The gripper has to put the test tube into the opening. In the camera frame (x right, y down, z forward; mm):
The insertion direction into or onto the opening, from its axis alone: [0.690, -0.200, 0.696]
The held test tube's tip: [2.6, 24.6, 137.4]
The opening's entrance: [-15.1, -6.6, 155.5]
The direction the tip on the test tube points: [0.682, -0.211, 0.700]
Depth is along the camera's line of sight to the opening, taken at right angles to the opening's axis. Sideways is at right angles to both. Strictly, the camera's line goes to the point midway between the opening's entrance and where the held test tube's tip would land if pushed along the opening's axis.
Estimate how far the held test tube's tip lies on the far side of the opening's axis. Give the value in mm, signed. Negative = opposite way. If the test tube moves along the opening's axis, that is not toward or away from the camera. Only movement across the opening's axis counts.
-17
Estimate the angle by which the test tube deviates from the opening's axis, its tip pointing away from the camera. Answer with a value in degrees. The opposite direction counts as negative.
0
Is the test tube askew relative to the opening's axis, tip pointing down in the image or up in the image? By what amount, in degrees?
up, 1°
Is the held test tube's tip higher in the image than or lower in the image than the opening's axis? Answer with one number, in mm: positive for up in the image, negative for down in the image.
-36
